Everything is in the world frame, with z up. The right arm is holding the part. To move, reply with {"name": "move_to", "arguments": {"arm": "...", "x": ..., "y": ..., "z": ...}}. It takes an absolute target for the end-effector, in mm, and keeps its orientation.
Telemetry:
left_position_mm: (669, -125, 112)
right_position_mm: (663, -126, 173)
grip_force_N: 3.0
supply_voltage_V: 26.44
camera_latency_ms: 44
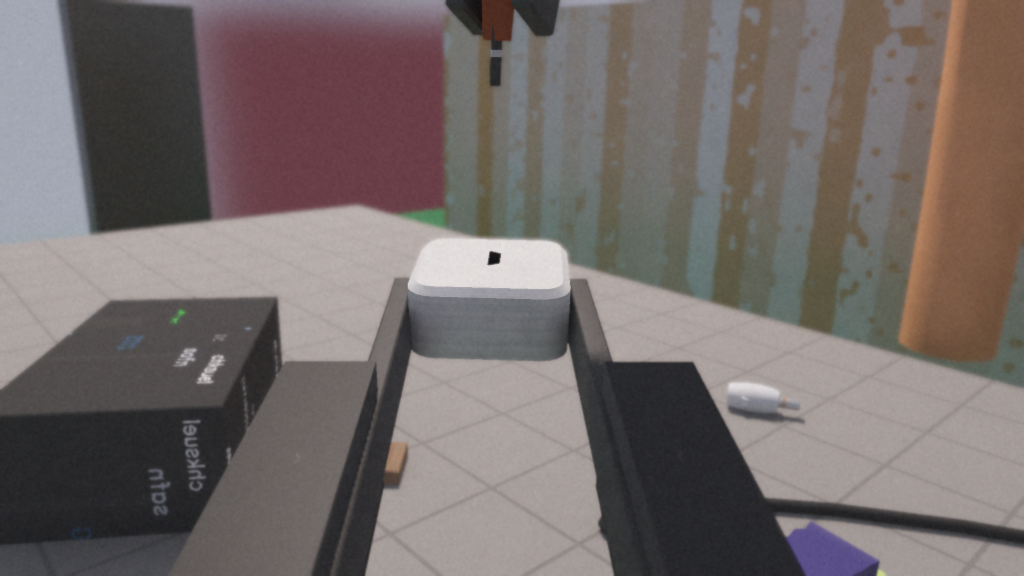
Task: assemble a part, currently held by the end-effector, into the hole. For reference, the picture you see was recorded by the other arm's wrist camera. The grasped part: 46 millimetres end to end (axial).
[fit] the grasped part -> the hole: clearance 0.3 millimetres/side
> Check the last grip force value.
3.0 N
